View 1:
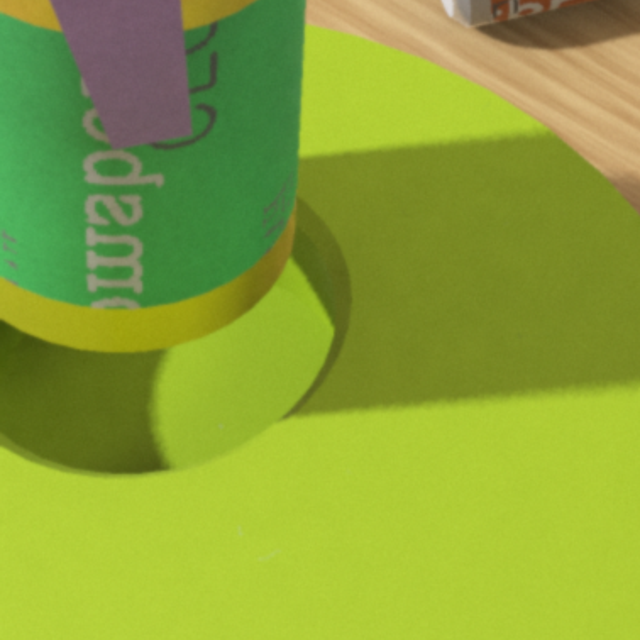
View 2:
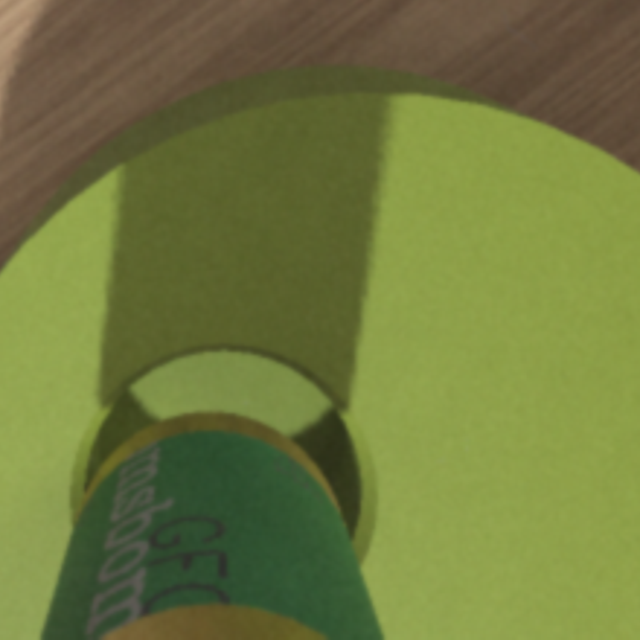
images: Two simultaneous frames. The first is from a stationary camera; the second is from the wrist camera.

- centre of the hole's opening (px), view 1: (145, 311)
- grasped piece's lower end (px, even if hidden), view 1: (121, 231)
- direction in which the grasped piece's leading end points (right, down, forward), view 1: [-0.16, 0.62, 0.77]
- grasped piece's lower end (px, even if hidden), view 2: (209, 552)
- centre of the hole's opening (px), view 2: (223, 497)
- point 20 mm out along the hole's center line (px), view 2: (227, 592)
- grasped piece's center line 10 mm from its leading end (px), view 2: (209, 592)
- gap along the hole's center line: 11.4 mm
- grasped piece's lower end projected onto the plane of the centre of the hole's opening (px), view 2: (208, 501)
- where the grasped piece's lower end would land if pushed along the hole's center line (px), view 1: (137, 296)
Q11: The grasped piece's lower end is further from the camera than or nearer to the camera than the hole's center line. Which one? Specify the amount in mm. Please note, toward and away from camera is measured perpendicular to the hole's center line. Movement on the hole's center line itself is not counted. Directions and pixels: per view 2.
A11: 0.5 mm further
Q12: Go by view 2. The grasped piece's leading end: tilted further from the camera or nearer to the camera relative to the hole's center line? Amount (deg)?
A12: 9° further
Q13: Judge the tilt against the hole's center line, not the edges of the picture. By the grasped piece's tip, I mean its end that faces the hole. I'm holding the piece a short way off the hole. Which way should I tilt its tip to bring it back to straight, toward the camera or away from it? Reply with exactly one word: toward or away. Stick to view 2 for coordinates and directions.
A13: toward
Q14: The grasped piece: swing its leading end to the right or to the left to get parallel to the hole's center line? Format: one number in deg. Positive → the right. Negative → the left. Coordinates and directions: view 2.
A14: 0
